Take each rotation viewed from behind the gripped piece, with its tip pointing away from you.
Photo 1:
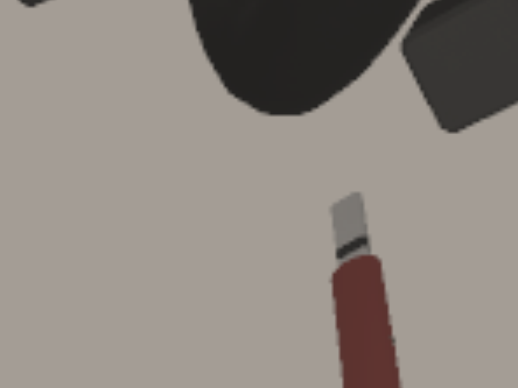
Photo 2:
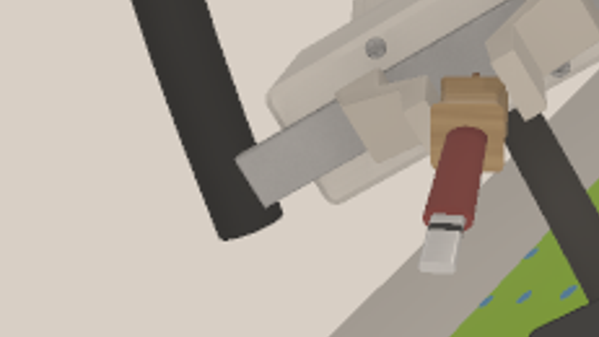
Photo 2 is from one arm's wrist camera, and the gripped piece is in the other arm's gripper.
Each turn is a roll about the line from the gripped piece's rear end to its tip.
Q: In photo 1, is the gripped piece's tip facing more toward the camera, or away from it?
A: away
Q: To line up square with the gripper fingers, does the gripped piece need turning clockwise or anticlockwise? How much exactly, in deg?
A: clockwise, 30 degrees
